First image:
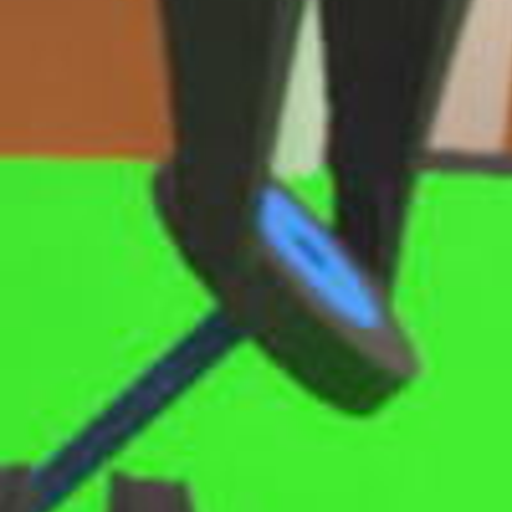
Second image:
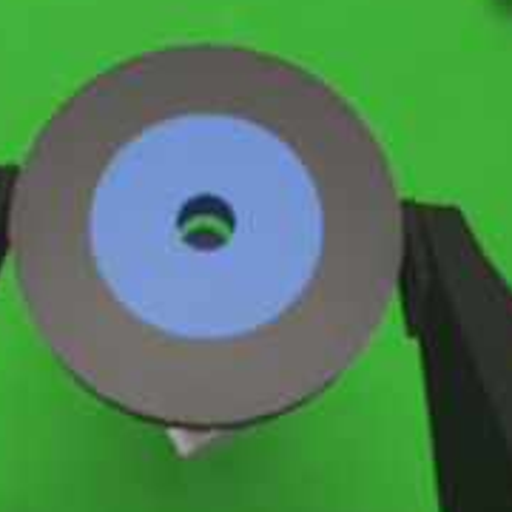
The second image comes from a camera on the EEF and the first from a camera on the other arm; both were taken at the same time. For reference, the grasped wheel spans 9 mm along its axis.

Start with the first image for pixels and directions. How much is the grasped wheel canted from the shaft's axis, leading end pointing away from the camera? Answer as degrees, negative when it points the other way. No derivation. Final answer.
0
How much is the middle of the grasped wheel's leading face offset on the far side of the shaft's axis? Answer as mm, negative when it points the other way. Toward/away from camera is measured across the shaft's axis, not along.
0
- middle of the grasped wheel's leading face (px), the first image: [261, 294]
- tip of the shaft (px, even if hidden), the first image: [239, 314]
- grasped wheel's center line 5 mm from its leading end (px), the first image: [287, 270]
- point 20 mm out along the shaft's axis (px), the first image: [344, 220]
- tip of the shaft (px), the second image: [204, 251]
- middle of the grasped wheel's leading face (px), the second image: [205, 242]
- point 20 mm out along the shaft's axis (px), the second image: [206, 206]
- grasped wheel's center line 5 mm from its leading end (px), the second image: [205, 232]
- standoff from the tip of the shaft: 4 mm
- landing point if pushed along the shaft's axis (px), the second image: [204, 251]
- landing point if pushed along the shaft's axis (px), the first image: [239, 314]
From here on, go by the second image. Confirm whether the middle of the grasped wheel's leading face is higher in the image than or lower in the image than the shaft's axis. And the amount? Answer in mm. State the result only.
0 mm
